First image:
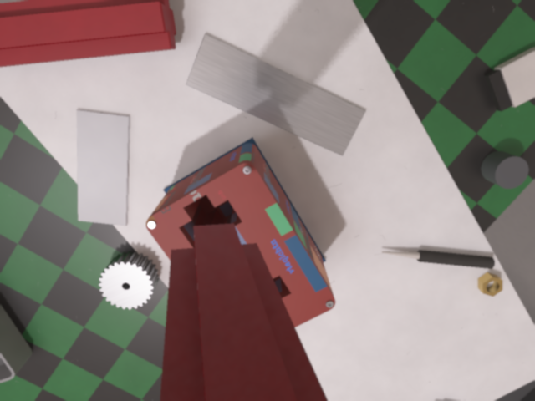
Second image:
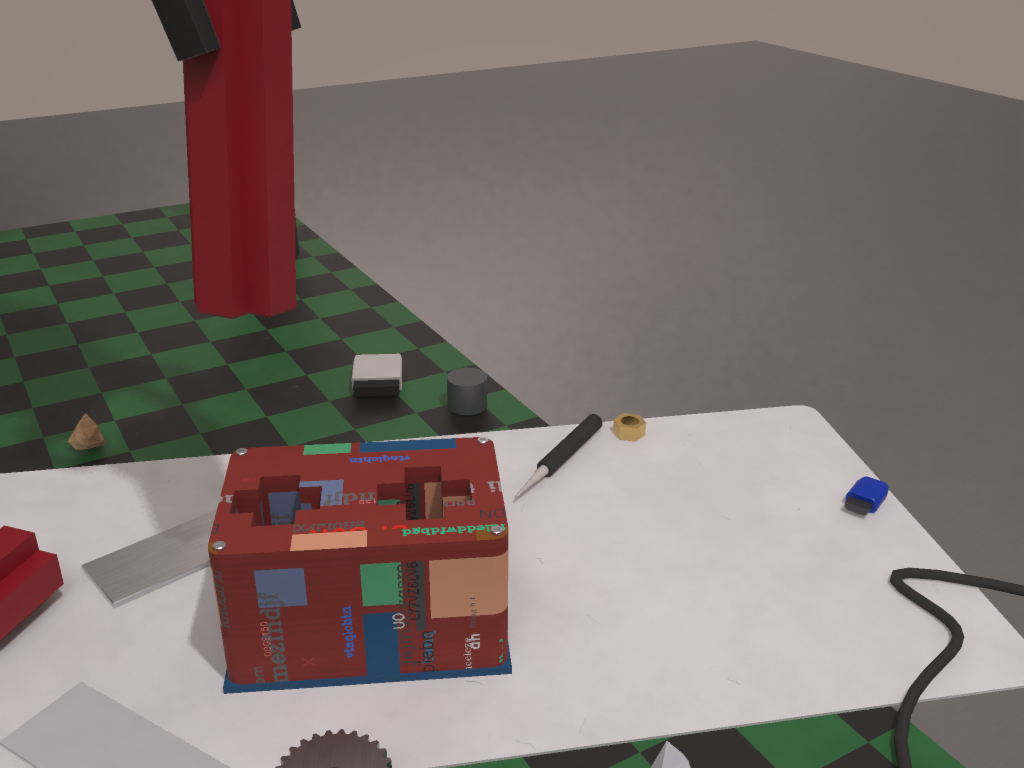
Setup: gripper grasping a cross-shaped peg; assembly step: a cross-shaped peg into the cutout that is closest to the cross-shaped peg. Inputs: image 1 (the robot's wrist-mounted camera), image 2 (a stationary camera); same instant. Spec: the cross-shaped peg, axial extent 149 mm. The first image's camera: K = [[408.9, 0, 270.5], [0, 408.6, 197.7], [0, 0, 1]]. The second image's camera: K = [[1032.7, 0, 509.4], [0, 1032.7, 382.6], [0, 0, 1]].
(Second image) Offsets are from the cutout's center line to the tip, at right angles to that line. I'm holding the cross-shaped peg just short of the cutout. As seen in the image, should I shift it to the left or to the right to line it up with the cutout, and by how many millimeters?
To the right, 3.7 mm
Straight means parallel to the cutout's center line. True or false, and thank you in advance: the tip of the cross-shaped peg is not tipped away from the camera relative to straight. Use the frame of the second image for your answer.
True
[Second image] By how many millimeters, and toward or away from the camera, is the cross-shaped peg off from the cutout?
20.6 mm away from the camera.
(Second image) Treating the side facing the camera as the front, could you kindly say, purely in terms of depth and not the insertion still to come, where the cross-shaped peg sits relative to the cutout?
Behind it
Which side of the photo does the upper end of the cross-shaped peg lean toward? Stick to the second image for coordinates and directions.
The right.
